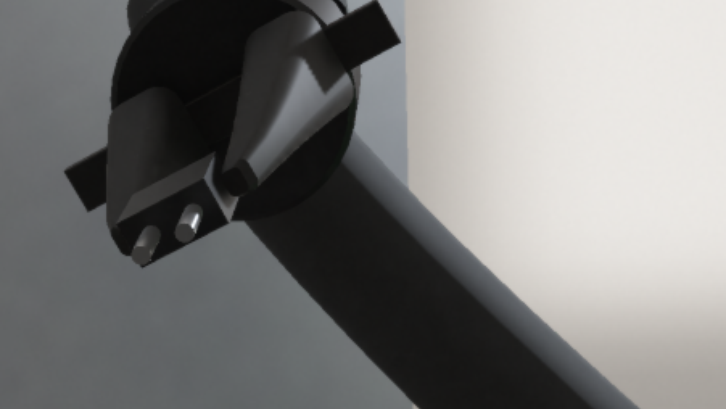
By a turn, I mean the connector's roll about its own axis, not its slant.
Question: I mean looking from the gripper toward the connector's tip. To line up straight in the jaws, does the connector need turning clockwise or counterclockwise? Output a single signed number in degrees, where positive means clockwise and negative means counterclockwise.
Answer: +1
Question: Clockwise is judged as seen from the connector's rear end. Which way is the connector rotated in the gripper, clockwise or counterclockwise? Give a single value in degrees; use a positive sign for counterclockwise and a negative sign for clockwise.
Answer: +1
